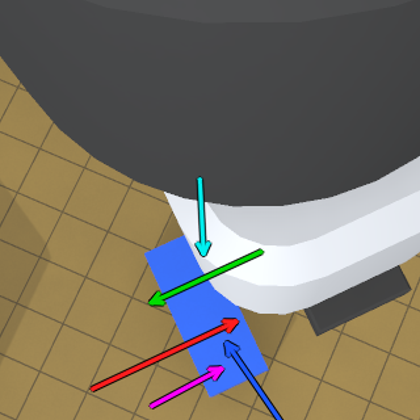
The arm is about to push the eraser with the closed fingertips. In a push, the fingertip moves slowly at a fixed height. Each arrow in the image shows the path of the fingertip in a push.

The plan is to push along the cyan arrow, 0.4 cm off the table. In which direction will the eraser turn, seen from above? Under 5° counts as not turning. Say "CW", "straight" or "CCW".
straight
